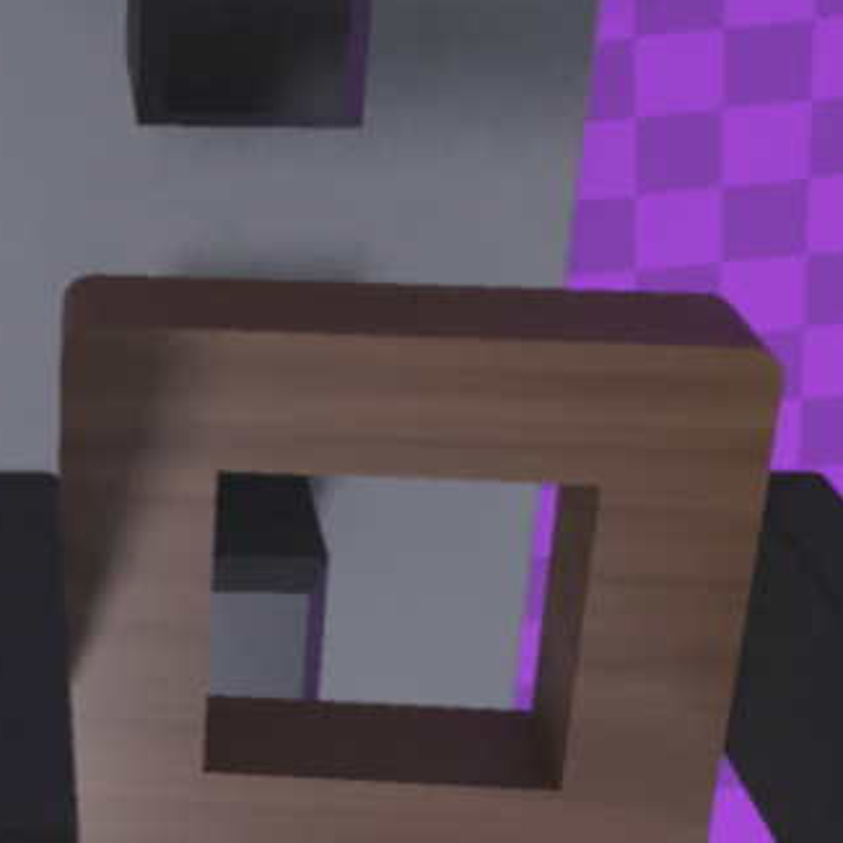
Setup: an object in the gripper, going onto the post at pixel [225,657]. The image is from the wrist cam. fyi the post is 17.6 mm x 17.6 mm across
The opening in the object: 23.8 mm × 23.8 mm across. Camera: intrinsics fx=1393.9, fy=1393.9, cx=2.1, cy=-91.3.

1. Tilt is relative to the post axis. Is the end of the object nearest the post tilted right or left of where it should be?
right

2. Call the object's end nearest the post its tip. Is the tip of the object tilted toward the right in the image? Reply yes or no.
yes

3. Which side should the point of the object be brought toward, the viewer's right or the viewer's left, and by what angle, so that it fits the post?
The viewer's left, 1.7°

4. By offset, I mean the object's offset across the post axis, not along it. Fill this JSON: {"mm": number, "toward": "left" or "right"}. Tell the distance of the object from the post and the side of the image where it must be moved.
{"mm": 12.7, "toward": "left"}

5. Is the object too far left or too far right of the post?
right

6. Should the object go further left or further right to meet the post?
left

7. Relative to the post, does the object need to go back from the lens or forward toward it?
Back from the lens, 22.3 mm.
